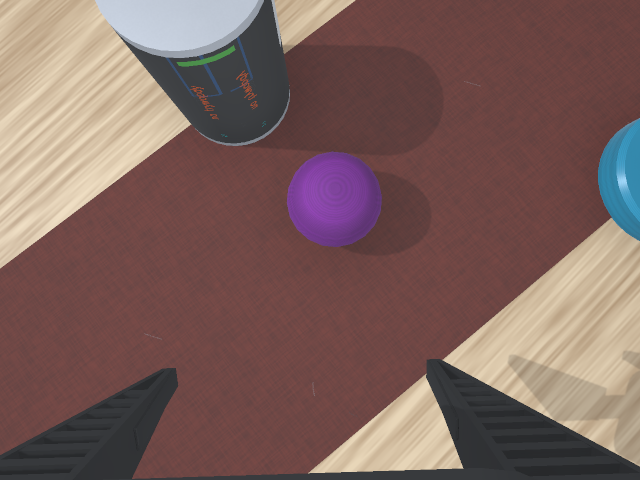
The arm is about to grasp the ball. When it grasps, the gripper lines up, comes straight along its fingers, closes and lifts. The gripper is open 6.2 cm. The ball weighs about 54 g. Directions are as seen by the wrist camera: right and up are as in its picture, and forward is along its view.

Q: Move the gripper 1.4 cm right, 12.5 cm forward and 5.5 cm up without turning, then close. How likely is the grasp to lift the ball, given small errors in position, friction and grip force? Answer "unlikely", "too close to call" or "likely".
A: too close to call
